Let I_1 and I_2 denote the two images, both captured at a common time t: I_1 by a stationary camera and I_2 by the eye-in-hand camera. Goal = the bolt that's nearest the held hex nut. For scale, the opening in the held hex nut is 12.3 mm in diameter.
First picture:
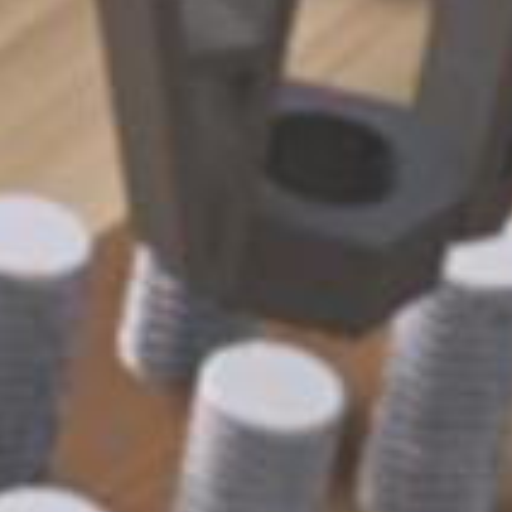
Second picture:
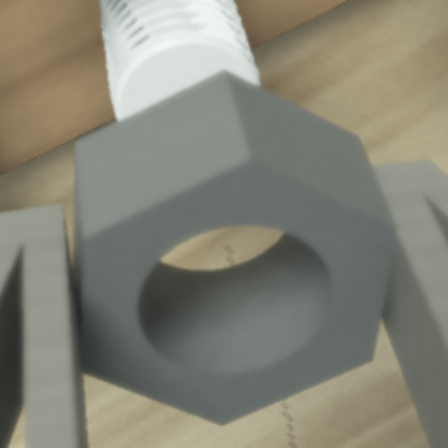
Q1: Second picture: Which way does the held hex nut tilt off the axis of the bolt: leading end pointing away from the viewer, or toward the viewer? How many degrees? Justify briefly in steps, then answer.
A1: If it were straight, the held hex nut would be seen about 36° from end-on
It's seen about 39° from end-on
Its tail end leans 39 - 36 = 3° away from the viewer, so its leading end points toward the viewer
Answer: toward, 3°
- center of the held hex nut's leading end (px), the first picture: (301, 256)
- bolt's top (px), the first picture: (273, 385)
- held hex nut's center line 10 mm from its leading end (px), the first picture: (326, 160)
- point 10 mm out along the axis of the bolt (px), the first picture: (294, 289)
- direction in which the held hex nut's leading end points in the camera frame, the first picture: [-0.06, 0.79, 0.62]
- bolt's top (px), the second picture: (188, 103)
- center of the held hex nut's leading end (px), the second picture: (212, 202)
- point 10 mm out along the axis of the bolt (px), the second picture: (205, 175)
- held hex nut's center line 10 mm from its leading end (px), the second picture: (234, 300)
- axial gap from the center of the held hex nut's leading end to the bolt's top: 13.3 mm
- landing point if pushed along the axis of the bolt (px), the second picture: (188, 103)
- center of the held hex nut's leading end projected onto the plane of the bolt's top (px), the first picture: (273, 385)
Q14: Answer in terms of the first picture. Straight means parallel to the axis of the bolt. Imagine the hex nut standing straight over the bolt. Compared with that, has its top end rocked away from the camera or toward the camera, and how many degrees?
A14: Toward the camera, 2 degrees.
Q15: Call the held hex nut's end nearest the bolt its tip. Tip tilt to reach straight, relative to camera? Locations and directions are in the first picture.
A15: 2° toward the camera.
